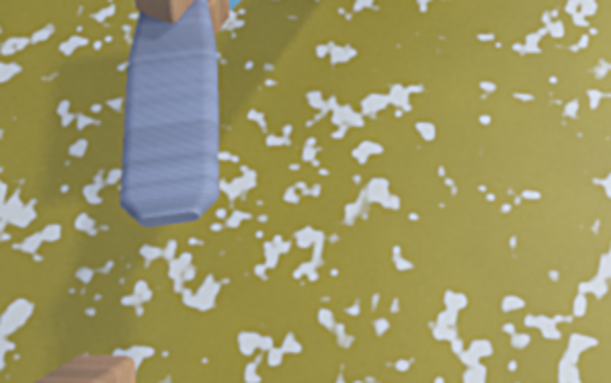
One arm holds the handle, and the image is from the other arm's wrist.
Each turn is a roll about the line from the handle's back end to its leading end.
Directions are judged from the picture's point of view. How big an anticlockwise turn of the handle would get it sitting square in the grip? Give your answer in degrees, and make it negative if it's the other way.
-9
